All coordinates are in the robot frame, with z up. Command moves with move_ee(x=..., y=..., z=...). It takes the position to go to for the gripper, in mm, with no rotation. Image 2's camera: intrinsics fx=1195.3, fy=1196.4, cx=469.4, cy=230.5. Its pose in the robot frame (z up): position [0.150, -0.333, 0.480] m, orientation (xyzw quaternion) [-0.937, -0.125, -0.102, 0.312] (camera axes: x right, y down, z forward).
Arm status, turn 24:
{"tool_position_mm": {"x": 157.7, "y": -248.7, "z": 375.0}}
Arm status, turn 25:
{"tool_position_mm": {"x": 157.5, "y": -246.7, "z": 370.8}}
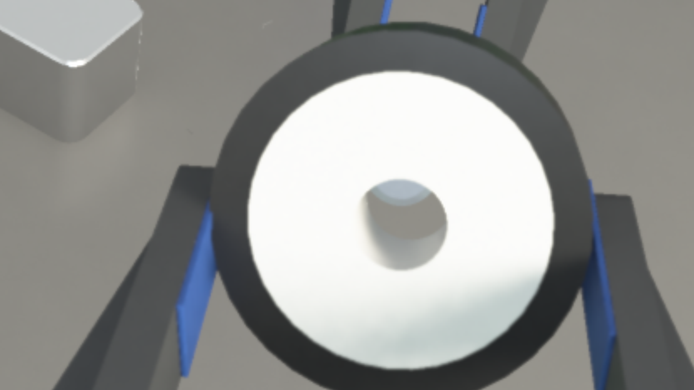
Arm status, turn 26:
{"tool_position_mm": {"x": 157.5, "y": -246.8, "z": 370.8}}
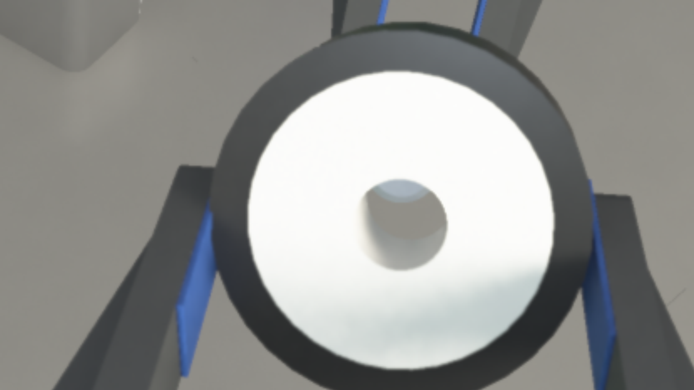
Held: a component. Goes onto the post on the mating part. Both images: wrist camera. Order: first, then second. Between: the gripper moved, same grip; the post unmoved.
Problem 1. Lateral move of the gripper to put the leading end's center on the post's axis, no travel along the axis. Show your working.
Now at {"x": 157.5, "y": -246.8, "z": 370.8}
Move by {"x": -1.9, "y": 1.6, "z": 2.0}
x: 157.5 - 1.9 = 155.6
y: -246.8 + 1.6 = -245.2
z: 370.8 + 2.0 = 372.8
Final answer: move_ee(x=155.6, y=-245.2, z=372.8)

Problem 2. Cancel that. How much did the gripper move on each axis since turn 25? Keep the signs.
{"x": 0.0, "y": -0.1, "z": 0.0}
